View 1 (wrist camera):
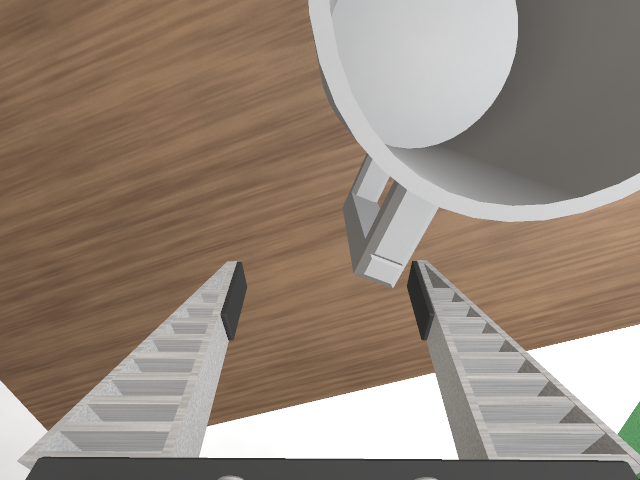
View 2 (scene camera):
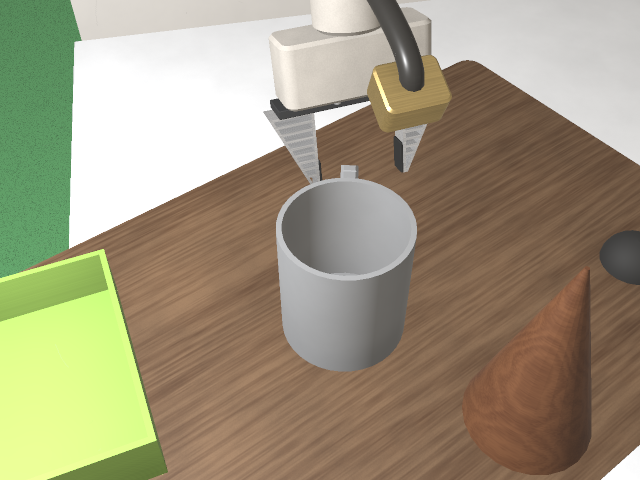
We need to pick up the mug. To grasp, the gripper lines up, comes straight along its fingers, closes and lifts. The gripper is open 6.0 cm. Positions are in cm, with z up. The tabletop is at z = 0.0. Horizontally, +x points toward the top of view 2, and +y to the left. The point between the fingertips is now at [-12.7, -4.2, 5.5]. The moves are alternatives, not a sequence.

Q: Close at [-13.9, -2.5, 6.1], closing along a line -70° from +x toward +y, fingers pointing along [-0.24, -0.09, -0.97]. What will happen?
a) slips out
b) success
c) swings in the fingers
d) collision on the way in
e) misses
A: a

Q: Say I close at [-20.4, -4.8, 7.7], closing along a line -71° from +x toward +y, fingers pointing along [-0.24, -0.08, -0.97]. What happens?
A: It's held firmly, and lifts cleanly.

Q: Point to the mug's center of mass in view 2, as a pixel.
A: [344, 276]

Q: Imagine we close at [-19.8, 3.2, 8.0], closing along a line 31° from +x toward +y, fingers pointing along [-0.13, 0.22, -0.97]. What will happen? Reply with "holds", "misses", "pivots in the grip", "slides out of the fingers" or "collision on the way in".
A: collision on the way in

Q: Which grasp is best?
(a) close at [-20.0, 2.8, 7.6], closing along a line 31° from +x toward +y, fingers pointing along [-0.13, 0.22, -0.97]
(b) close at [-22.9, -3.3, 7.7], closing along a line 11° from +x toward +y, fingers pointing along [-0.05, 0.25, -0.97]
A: (b)

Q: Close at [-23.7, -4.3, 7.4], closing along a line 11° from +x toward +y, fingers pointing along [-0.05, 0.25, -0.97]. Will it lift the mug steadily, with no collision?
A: Yes

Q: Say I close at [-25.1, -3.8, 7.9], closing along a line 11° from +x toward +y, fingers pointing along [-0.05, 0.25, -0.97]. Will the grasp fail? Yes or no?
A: No

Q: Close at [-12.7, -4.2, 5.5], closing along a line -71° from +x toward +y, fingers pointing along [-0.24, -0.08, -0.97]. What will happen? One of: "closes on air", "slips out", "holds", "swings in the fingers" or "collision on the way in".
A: closes on air

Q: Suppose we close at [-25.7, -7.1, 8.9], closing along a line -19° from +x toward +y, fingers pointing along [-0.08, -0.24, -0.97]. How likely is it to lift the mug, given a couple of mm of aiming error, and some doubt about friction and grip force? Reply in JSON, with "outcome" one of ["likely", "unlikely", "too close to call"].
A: {"outcome": "unlikely"}

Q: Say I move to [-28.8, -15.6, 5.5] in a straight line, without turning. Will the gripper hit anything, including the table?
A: Yes.

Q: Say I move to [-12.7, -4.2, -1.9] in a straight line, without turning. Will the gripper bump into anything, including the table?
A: Yes
